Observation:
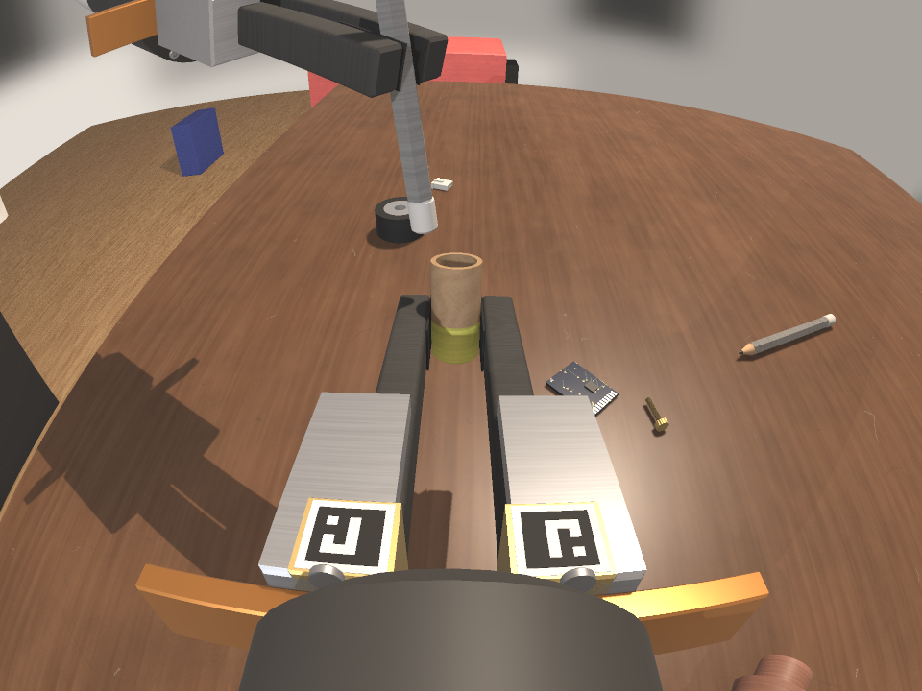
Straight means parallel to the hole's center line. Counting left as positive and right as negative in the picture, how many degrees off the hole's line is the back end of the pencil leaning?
7°
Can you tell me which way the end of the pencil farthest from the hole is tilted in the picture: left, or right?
Left
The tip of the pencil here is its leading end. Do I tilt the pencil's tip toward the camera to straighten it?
Yes.
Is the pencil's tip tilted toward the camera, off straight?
No.
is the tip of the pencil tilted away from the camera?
yes
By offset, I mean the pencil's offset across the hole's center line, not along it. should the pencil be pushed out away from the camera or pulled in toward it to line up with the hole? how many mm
pulled in toward the camera, 8 mm
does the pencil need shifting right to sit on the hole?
yes
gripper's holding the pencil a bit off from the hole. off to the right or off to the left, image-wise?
to the left
